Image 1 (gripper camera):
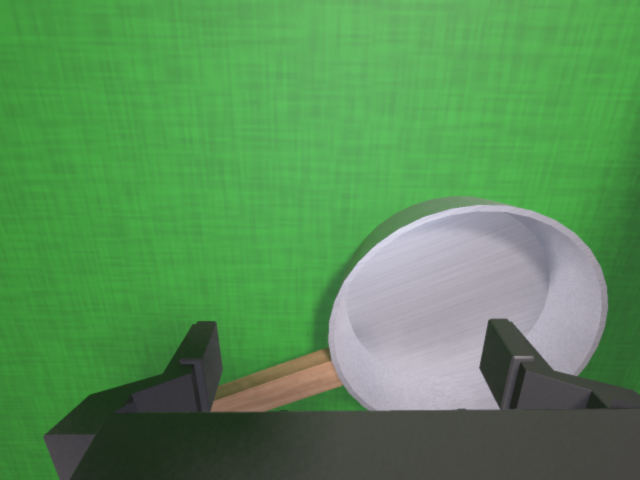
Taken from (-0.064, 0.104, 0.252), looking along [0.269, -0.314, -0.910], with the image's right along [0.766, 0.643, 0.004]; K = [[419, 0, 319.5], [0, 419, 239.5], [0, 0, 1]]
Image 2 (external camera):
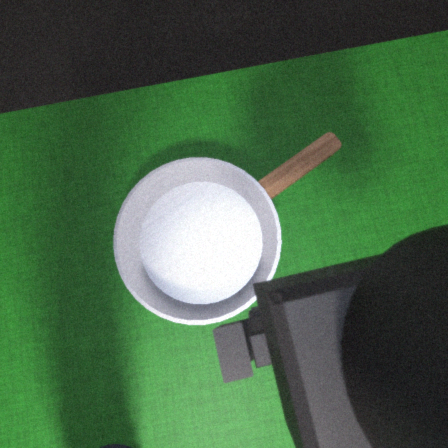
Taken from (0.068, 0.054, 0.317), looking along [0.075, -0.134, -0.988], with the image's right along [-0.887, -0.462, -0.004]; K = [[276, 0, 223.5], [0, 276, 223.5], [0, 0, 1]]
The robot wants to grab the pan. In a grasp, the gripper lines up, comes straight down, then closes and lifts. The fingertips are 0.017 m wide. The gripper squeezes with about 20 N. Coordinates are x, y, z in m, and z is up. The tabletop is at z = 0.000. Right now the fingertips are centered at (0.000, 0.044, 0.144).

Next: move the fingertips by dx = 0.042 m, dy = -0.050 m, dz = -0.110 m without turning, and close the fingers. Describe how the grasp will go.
It swings in the fingers, since they grip too far from its center of mass.

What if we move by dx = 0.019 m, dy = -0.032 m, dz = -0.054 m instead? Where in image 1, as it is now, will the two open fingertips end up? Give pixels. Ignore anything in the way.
(240, 335) and (417, 333)

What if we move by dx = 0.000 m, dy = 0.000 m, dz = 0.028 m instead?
(197, 415) and (521, 413)

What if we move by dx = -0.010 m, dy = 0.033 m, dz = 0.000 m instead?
(257, 258) and (547, 256)

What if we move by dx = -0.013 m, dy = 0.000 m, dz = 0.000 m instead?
(186, 325) and (456, 323)

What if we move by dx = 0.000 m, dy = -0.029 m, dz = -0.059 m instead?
(212, 302) and (391, 301)

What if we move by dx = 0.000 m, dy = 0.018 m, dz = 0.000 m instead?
(253, 310) and (527, 307)

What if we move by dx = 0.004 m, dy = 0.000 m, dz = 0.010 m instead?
(223, 374) and (503, 371)

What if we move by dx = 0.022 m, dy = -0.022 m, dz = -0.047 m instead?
(254, 334) and (440, 332)
